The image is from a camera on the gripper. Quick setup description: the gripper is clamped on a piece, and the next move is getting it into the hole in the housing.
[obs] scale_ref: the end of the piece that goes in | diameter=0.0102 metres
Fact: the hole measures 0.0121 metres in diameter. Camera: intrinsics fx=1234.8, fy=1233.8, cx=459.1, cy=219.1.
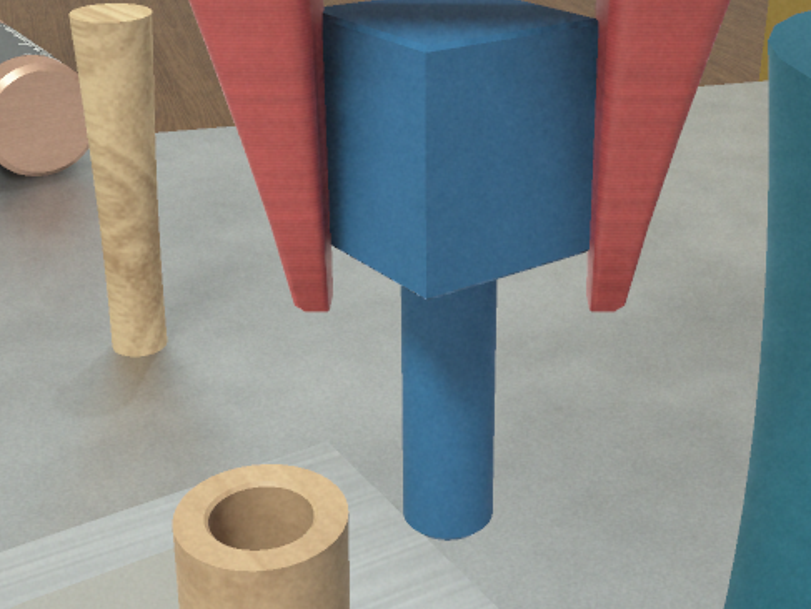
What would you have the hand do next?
Swing the piece's back end 2° towards the camera, pivoting on its leading end. Move the piece 21.4 mm left and 2.4 mm away from the camera. Then slide it straight in.
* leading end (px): (447, 519)
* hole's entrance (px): (261, 514)
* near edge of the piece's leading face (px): (450, 540)
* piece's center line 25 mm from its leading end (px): (448, 322)
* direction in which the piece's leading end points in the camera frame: [-0.01, 0.93, 0.36]
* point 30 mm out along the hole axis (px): (250, 280)
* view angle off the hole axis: 54°
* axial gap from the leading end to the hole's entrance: 0.3 mm
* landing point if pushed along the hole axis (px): (447, 521)
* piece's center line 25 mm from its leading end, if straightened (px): (452, 326)
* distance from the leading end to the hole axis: 21.5 mm
